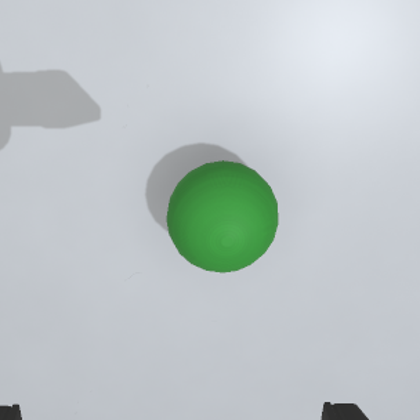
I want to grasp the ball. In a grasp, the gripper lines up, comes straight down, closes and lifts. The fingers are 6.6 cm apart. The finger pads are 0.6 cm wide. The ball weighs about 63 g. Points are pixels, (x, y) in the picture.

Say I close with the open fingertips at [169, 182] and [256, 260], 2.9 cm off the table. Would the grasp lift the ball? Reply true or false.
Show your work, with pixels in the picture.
Way in: clear.
The fingers overlap it by 2.9 cm from their tips.
Width at the pads: 5.8 cm
Once gripped, the pads press on it head-on.
Weight: about 63 g
Center of mass: [221, 217], 0.5 cm horizontally from the middle of where it's gripped
The pads can hold that.
Answer: true
